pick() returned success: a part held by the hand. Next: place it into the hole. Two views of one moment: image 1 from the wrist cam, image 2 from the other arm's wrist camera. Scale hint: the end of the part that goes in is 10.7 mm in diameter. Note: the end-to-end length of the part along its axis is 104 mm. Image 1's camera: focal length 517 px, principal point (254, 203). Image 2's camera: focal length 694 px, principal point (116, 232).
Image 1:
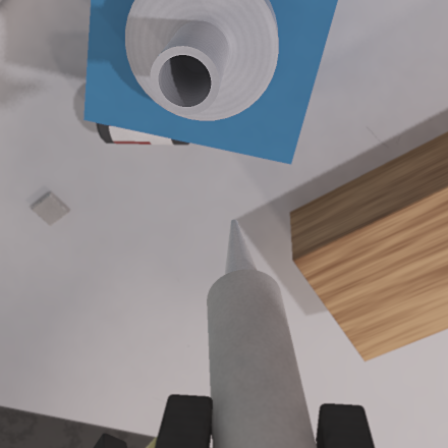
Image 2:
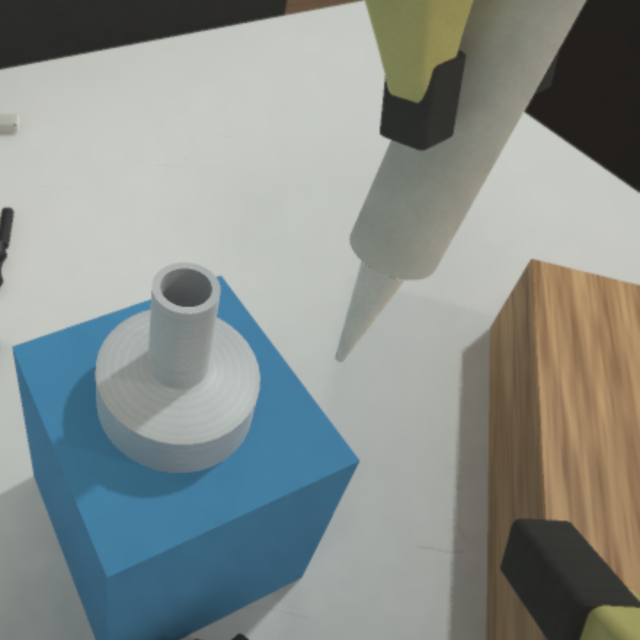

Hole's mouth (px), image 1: (184, 81)
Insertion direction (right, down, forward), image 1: [0.03, -0.49, 0.87]
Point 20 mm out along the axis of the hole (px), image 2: (191, 233)

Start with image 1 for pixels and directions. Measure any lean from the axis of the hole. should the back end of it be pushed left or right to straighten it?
left
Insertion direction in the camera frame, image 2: [0.00, 0.72, 0.69]
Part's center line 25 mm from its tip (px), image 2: (376, 282)
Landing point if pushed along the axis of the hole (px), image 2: (336, 367)
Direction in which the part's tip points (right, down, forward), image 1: [-0.10, -0.50, 0.86]
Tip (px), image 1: (234, 222)
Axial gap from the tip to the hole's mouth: 3.5 mm
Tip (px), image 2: (339, 358)
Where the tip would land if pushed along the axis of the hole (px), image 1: (234, 216)
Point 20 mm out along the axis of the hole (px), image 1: (171, 106)

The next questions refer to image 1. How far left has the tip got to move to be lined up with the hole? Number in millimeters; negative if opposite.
22.6

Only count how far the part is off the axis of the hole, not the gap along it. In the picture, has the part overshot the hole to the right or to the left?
It has overshot to the right.
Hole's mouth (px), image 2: (186, 287)

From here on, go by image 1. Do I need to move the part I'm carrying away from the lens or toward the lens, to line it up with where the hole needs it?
I need to move it toward the lens.
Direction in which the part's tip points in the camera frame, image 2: [-0.12, 0.76, 0.63]

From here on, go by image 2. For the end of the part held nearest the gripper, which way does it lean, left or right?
right

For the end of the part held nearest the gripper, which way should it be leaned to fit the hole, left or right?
left
